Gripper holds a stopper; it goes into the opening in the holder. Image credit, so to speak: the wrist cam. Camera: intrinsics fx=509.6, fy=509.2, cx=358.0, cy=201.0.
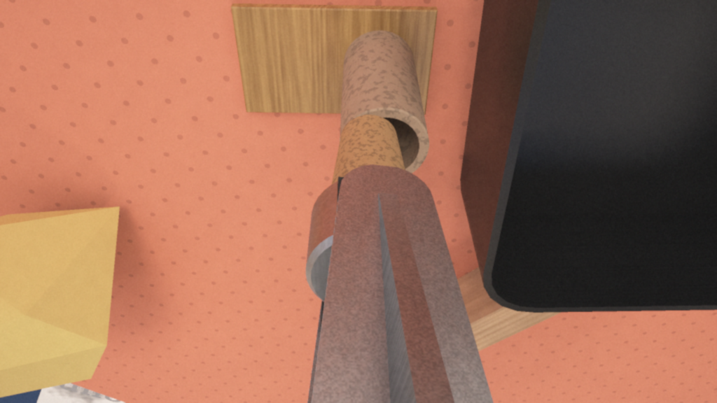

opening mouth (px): (384, 147)
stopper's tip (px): (368, 139)
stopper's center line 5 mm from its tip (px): (369, 151)
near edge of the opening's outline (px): (383, 117)
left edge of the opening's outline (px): (349, 149)
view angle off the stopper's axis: 34°
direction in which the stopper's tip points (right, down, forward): [0.00, -0.65, 0.76]
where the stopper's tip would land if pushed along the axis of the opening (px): (368, 138)

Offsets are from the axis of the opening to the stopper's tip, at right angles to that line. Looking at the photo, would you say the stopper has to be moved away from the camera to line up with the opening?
Yes

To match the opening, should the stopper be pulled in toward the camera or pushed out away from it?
Pushed out
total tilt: 0°
